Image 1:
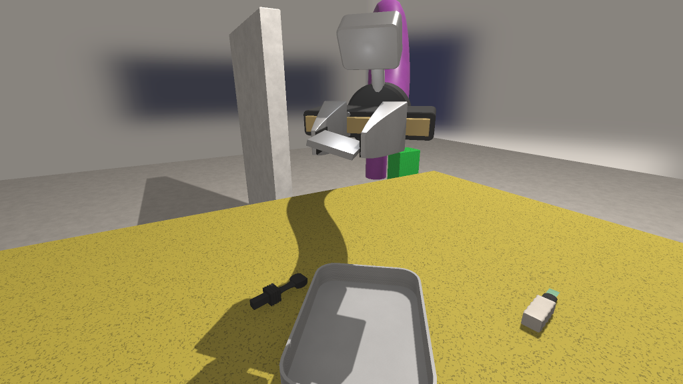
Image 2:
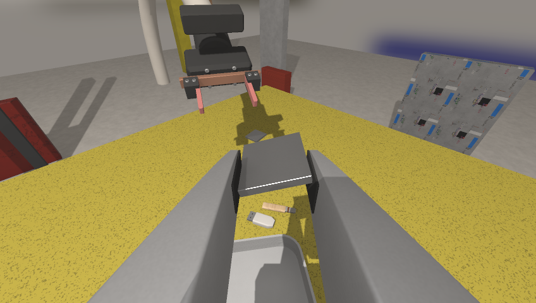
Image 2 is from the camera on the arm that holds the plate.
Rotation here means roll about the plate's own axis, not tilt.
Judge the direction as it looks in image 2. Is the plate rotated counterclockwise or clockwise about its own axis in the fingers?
Counterclockwise

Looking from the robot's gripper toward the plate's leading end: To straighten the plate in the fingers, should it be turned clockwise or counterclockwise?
Clockwise

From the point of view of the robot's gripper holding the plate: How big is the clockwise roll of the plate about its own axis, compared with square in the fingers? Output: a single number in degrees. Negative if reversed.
-15
